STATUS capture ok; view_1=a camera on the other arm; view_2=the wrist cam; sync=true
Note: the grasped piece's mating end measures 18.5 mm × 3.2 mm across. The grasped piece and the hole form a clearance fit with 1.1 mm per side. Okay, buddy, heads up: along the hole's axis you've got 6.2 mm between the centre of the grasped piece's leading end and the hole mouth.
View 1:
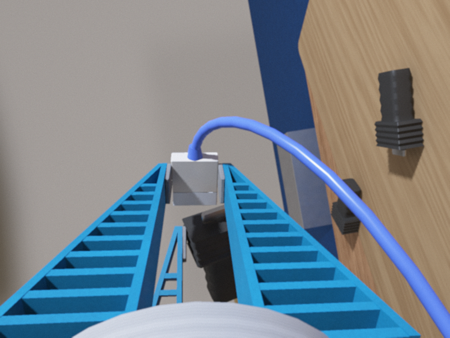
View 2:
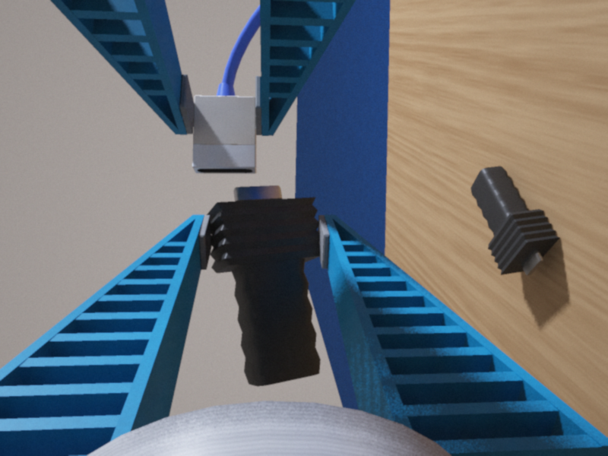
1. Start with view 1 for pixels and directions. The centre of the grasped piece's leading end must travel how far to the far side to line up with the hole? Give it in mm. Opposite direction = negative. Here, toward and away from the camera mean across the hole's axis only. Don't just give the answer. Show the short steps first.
View 1: leading end at (216, 209), hole at (195, 201)
View 2: leading end at (257, 187), hole at (225, 170)
Let g be the gap along the axis, d the offset away from view 1's camera, and s the offset to the right in view 1
s ≈ 11.9 mm
In view 1 it looks 4.6 mm out along the axis: 0.78 g - 0.62 d + 0.02 s = 4.6
In view 2 it looks 5.8 mm out along the axis: 0.96 g + 0.29 d - 0.04 s = 5.8
Solving: g = 6.3 mm, d = 0.9 mm
Final answer: -0.9
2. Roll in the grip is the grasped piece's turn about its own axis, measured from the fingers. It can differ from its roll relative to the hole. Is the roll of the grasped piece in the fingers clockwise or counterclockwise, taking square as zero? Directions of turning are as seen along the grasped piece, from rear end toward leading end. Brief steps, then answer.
Across its leading end, its midline runs from (202, 214) to (231, 204)
Square in the fingers, that would run from (201, 211) to (232, 207)
So it's rolled about 18° clockwise
Final answer: Clockwise
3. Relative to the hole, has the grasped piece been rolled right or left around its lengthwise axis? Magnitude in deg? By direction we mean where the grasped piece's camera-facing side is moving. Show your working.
Across its leading end, its midline runs from (202, 214) to (231, 204)
Matched to the hole, that would run from (201, 211) to (232, 207)
So it's rolled about 18° right
Final answer: 18 degrees right
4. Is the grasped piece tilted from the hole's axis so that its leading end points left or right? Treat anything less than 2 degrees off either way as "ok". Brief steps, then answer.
Leading end at (216, 209)
50 mm back along its center line: (225, 269)
If it were straight, that would be at (214, 270)
The difference has a component of 10.6 px right
At about 1.58 px/mm, that's 10.6 / 1.58 = 6.7 mm
Its rear end leans asin(6.7 / 50) = 8° that way, so its leading end points left
Final answer: Left
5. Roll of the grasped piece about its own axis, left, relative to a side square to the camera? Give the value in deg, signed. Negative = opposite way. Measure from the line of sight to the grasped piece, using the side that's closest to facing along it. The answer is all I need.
-16
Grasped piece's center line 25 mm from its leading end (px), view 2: (266, 252)
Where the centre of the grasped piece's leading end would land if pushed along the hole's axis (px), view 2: (257, 171)
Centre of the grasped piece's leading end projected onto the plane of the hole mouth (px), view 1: (217, 200)
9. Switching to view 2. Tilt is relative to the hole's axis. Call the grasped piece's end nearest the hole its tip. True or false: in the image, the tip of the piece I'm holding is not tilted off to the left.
False
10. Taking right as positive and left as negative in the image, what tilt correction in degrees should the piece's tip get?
8°
